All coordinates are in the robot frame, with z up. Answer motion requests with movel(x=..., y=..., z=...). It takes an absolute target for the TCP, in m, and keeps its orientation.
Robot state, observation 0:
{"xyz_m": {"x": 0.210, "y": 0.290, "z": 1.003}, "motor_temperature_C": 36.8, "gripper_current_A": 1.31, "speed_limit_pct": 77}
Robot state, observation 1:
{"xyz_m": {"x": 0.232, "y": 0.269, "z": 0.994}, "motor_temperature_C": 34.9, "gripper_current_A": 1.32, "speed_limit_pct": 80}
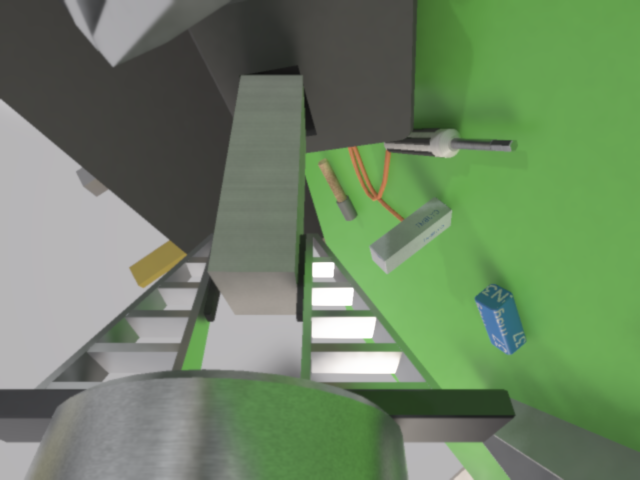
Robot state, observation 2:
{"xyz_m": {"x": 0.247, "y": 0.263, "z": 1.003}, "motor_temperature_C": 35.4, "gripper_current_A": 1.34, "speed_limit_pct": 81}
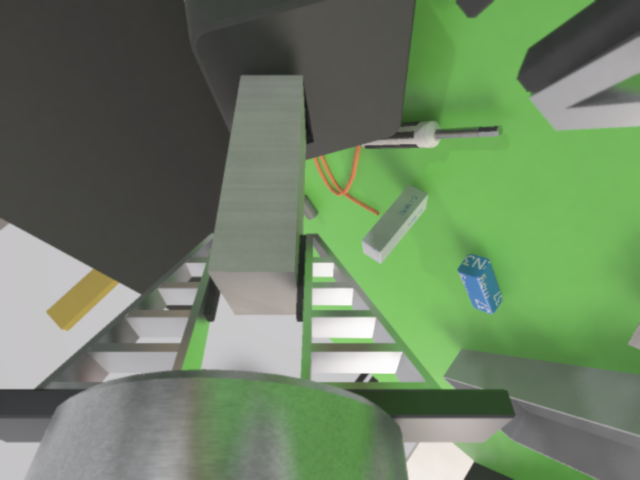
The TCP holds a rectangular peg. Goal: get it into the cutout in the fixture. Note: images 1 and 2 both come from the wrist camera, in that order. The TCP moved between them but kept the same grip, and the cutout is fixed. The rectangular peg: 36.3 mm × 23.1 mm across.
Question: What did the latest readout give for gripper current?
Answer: 1.34 A
